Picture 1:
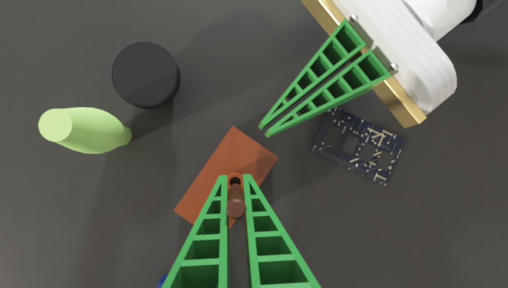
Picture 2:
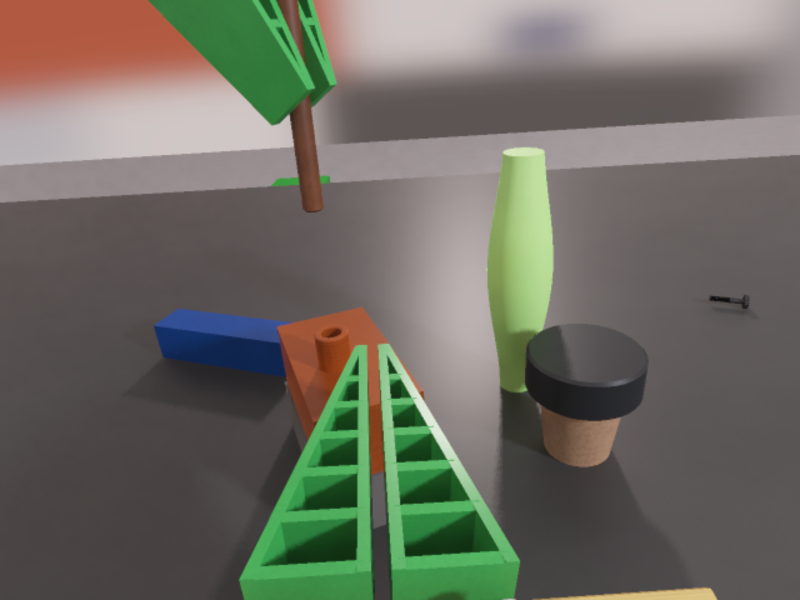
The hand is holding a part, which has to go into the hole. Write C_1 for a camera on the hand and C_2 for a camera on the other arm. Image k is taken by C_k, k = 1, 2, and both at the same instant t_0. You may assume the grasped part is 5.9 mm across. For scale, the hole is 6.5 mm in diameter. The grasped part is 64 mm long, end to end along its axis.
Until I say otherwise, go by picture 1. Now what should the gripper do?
It's lined up and straight, so guide it straight in.
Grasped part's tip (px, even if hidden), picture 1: (235, 190)
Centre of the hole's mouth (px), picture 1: (235, 182)
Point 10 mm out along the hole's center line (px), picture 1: (235, 184)
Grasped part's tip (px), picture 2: (313, 210)
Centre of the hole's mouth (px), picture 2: (330, 331)
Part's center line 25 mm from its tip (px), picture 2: (301, 119)
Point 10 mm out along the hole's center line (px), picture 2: (327, 303)
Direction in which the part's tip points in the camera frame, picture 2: [0.06, 0.89, 0.45]
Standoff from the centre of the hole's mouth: 39.9 mm
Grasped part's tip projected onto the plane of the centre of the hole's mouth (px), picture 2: (330, 331)
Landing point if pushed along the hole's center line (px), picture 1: (235, 183)
